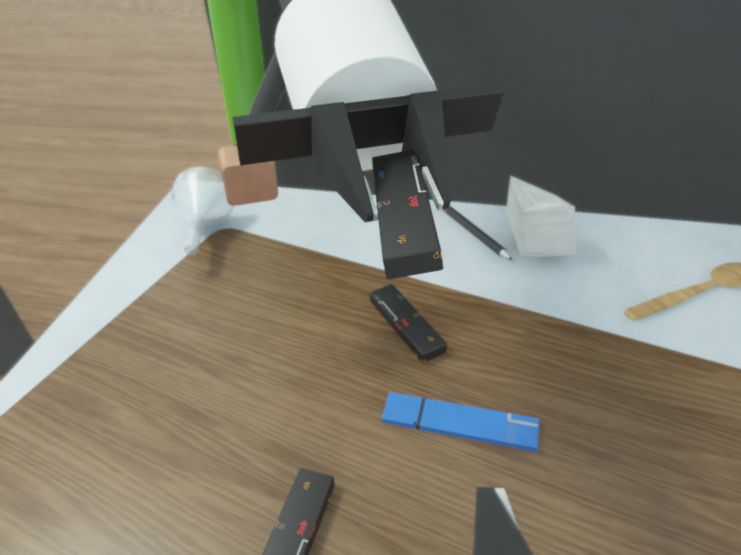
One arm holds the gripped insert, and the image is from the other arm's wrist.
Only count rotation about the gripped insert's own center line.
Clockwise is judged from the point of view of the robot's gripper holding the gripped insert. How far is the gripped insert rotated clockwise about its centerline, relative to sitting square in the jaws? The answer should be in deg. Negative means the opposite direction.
10.0
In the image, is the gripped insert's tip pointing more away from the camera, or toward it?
Toward
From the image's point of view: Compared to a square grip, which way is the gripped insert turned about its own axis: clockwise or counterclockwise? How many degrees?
Counterclockwise, 10.0 degrees
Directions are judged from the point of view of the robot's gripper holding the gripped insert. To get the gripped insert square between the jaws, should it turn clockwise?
No
